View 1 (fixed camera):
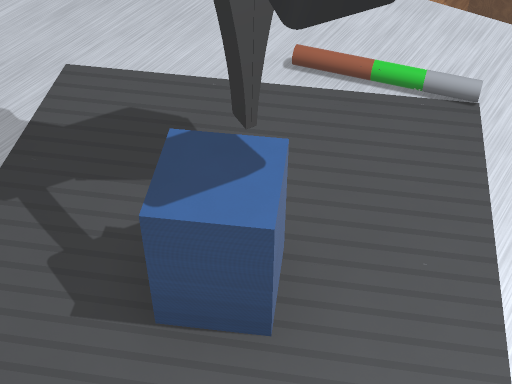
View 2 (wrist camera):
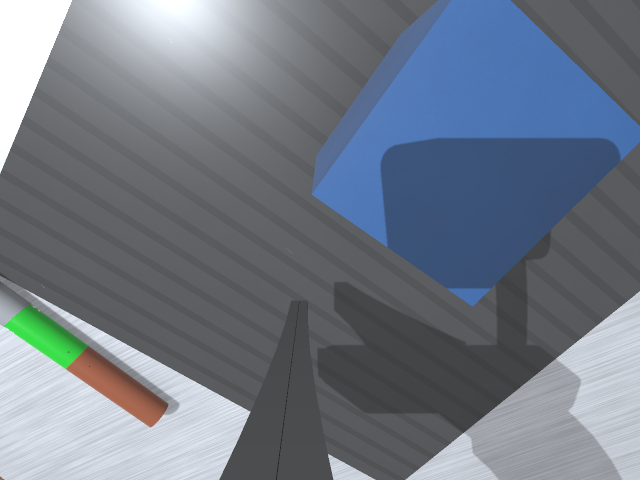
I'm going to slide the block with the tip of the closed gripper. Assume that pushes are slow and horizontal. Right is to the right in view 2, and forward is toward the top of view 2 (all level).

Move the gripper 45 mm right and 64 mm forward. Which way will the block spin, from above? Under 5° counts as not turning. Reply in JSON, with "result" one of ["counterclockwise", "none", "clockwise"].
{"result": "none"}

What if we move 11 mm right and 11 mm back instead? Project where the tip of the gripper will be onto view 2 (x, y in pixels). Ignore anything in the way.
(326, 336)

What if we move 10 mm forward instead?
(299, 295)

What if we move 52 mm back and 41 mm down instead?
(306, 351)

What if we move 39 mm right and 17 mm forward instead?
(394, 281)

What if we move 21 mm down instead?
(302, 291)

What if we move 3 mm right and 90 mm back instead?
(309, 461)
